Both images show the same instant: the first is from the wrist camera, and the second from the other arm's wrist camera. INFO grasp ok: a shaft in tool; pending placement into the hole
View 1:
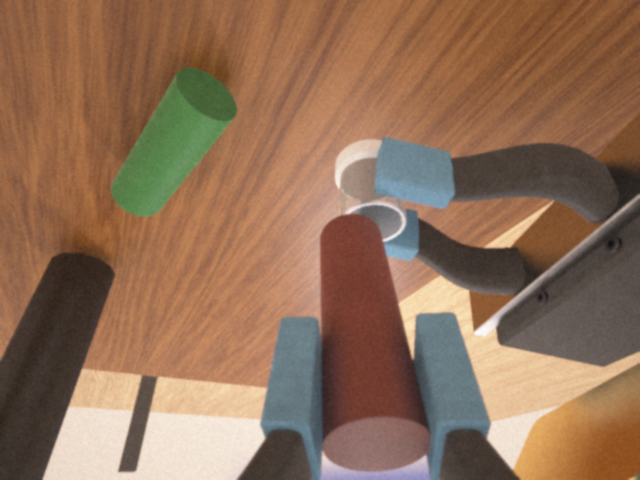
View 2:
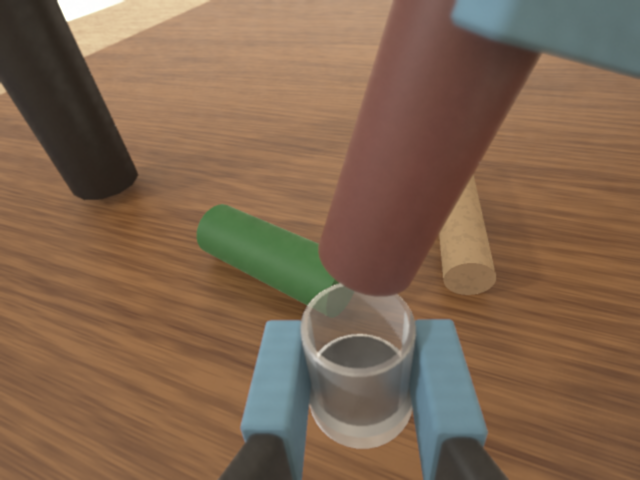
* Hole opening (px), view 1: [372, 224]
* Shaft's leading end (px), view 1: [350, 239]
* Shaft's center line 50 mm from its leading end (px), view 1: [369, 385]
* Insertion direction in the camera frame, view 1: [0.02, -0.80, 0.60]
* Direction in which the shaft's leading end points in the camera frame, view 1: [-0.02, -0.58, 0.82]
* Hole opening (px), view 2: [357, 322]
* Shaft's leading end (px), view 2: [366, 257]
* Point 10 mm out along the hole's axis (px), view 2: [355, 287]
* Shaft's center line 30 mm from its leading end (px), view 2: [430, 108]
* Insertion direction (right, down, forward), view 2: [0.08, 0.76, 0.65]
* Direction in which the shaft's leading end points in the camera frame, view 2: [-0.23, 0.74, 0.63]
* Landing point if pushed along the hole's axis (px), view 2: [367, 289]
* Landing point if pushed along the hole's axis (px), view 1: [349, 217]
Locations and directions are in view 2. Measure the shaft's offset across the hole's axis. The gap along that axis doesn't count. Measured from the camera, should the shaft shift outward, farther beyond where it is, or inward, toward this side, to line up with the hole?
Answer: Inward
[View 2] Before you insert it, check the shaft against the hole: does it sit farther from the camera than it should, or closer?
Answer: Farther
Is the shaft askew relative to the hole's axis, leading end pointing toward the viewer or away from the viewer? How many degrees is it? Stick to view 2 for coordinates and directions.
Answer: Toward, 1 degree
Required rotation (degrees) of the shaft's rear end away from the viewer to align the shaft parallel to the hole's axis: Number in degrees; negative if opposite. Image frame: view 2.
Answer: -1
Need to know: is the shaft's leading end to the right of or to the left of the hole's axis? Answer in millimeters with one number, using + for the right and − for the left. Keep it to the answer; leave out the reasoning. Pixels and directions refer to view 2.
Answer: 2.1
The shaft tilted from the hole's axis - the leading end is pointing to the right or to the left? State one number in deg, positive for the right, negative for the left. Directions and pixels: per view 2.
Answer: -18
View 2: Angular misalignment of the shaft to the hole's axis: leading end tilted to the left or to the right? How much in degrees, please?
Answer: Left, 18 degrees
